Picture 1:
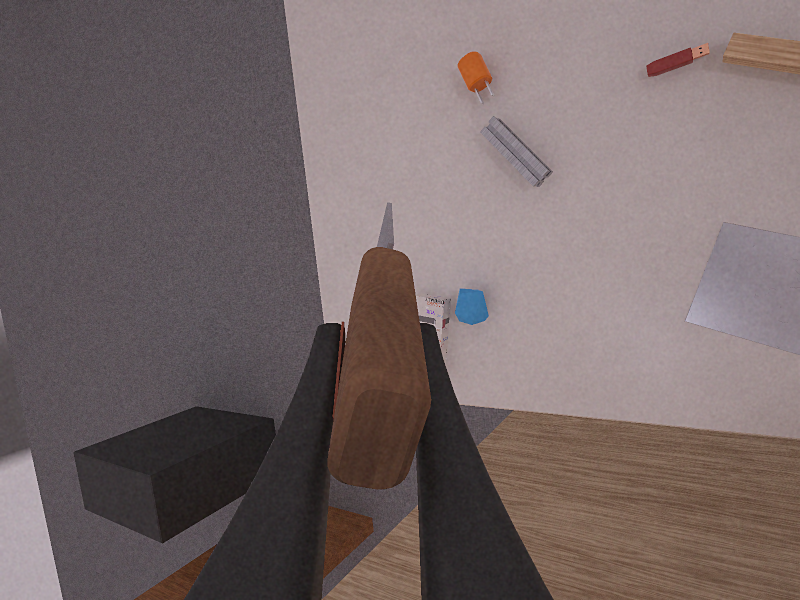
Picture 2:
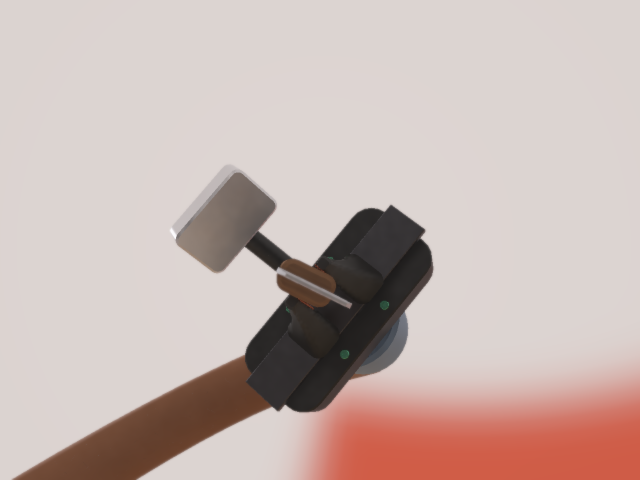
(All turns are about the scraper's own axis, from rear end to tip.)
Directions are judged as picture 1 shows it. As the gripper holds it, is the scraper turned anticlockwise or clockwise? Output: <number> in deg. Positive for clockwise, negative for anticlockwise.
13

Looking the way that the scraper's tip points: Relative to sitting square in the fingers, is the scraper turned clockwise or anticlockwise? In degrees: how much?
clockwise, 13°

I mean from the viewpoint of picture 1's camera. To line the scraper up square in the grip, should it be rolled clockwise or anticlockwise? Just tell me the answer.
anticlockwise
